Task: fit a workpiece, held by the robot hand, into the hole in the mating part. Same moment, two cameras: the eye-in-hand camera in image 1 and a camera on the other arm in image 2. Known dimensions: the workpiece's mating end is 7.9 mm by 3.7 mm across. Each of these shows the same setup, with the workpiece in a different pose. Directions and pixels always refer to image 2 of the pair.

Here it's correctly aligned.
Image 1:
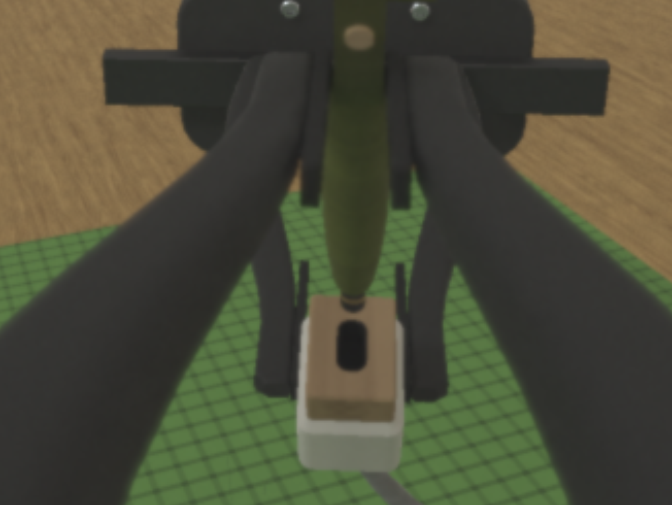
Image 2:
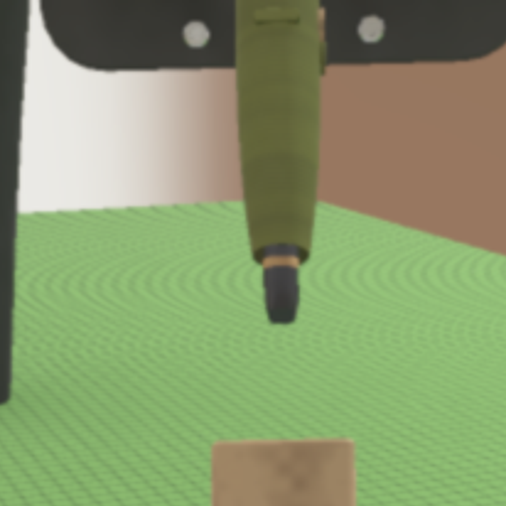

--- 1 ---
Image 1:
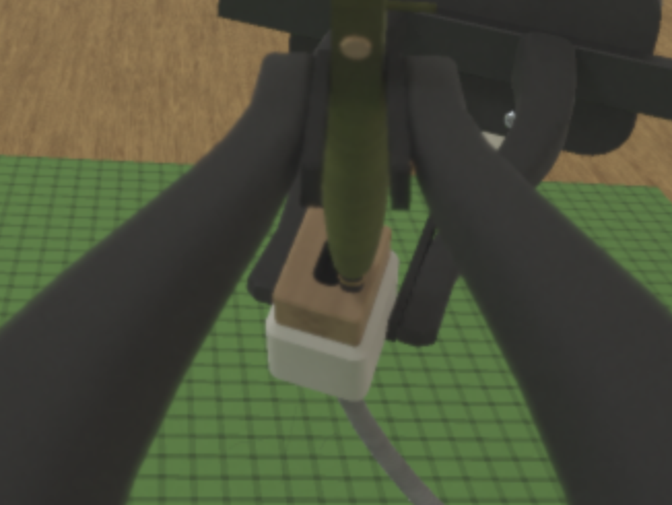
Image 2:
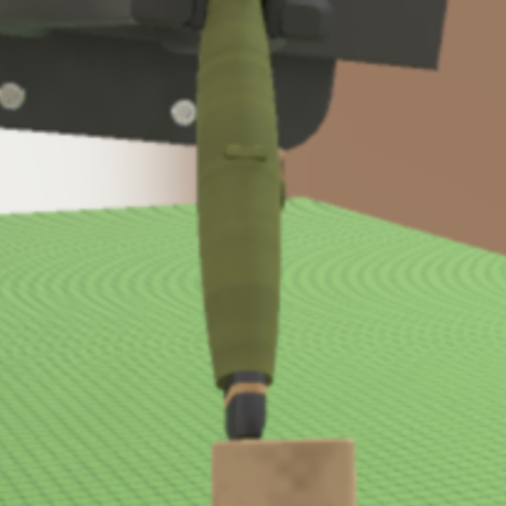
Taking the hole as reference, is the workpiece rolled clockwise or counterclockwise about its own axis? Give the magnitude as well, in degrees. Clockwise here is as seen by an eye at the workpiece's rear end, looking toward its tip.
Counterclockwise, 12 degrees
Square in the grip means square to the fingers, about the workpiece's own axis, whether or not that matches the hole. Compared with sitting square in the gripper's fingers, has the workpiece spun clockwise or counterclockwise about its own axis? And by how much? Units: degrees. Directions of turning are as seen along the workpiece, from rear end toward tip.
Clockwise, 4 degrees
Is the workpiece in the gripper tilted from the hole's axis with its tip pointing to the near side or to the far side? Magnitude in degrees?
Near side, 4 degrees
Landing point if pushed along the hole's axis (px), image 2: (246, 461)

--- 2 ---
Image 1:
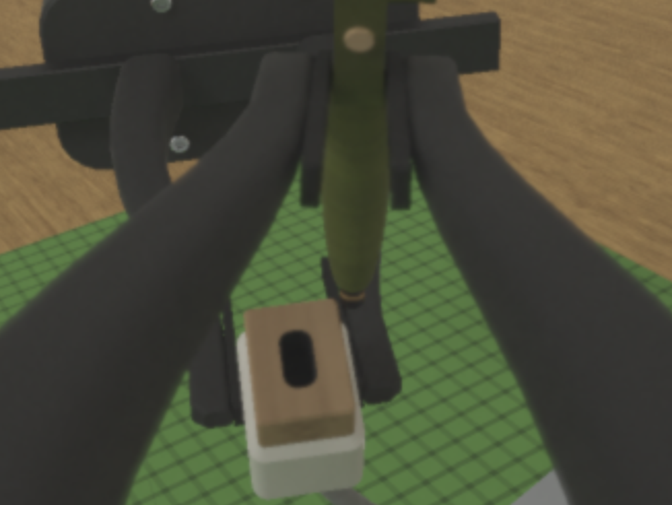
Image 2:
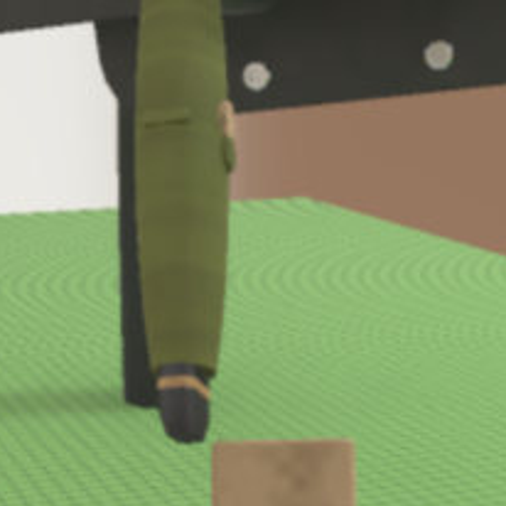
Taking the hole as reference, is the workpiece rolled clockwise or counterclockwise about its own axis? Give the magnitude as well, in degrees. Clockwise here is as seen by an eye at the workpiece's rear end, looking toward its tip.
Clockwise, 11 degrees
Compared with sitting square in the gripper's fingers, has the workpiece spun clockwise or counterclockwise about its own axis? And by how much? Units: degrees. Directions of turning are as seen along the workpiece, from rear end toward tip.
0 degrees
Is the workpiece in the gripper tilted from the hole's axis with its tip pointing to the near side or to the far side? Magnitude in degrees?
0 degrees
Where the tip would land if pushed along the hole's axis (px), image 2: (184, 439)

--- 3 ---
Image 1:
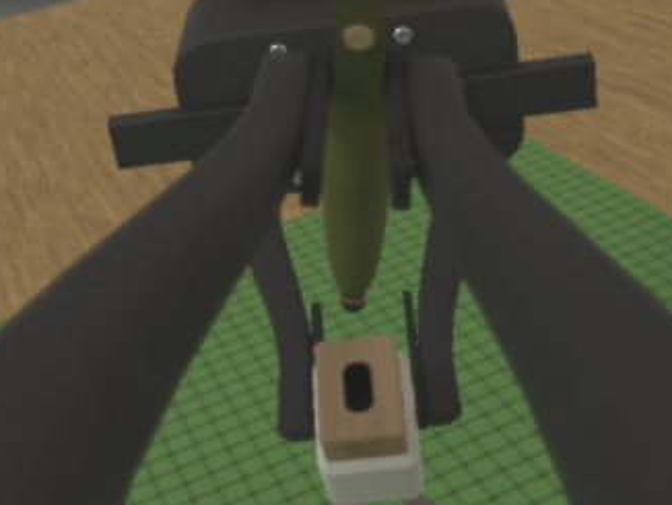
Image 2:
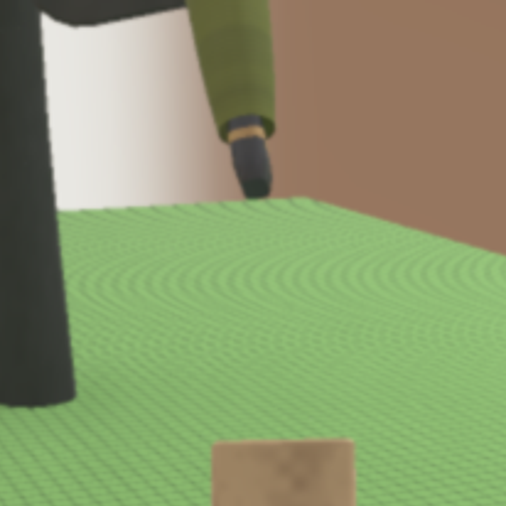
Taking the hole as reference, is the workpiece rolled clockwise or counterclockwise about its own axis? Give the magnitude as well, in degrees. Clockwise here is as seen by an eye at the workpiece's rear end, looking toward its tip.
Clockwise, 5 degrees
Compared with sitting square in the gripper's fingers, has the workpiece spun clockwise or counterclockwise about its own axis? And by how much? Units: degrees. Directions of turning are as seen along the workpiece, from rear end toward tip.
0 degrees
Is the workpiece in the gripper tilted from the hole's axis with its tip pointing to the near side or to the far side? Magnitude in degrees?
0 degrees
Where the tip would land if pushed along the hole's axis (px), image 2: (259, 456)

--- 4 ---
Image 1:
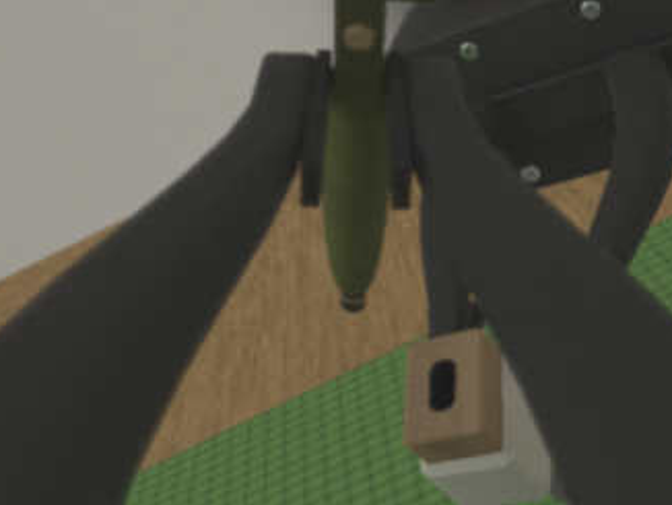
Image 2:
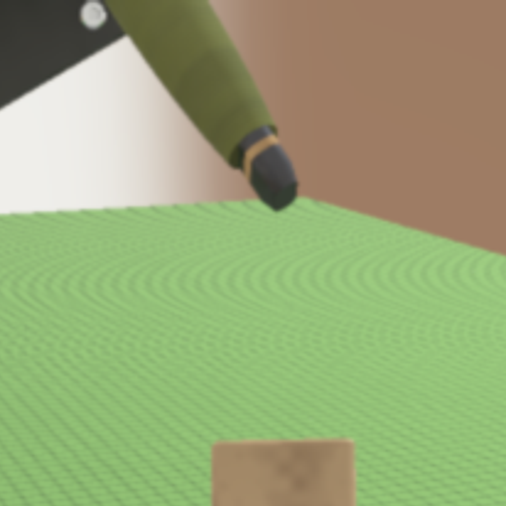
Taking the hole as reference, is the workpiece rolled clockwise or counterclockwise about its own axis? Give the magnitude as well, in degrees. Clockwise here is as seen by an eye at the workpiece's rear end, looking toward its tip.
Counterclockwise, 3 degrees
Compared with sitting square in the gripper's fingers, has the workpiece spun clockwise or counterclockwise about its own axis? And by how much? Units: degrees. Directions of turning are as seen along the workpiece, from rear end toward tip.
0 degrees
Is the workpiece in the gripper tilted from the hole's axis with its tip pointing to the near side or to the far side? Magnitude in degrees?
0 degrees
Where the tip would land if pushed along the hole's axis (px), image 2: (290, 453)

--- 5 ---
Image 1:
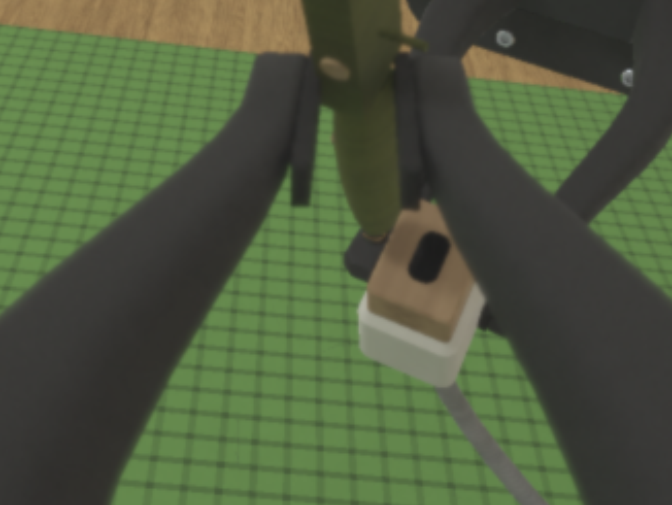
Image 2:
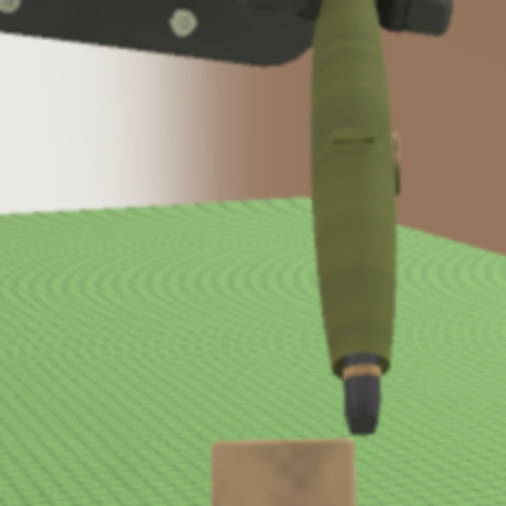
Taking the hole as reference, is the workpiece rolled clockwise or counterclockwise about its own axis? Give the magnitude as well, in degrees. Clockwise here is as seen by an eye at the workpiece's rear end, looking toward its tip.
0 degrees
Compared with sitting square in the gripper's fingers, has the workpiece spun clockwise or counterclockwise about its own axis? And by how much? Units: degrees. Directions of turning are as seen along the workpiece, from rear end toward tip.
Clockwise, 23 degrees
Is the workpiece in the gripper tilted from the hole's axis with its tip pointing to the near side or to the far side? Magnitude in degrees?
Near side, 8 degrees
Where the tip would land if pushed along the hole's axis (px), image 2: (363, 453)
